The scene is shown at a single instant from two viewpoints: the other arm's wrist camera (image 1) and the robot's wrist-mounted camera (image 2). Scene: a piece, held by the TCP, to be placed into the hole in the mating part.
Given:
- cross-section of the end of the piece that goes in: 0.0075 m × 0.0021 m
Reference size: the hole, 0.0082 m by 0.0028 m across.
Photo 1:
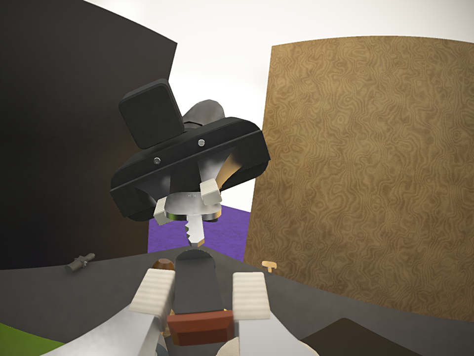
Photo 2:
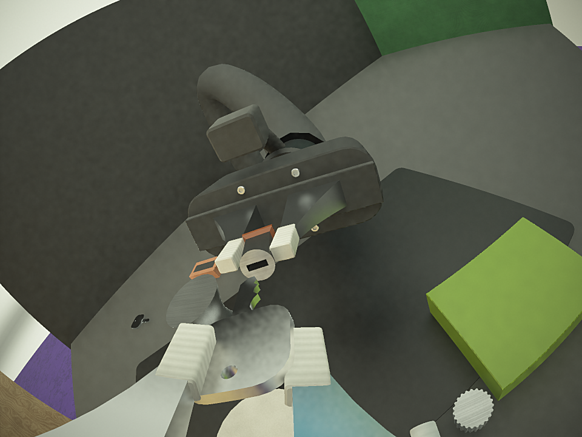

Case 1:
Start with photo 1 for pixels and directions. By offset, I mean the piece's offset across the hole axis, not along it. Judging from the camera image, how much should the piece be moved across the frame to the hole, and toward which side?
0.6 mm toward the left

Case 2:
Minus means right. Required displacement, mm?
0.6 mm

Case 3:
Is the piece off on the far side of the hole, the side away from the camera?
No

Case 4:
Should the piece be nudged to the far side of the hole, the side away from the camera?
Yes

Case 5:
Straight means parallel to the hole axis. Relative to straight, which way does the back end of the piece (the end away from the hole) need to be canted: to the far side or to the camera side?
Far side

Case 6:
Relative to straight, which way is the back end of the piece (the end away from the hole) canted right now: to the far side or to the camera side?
Camera side

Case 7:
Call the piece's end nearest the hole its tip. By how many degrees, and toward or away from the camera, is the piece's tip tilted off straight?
3 degrees, away from the camera.
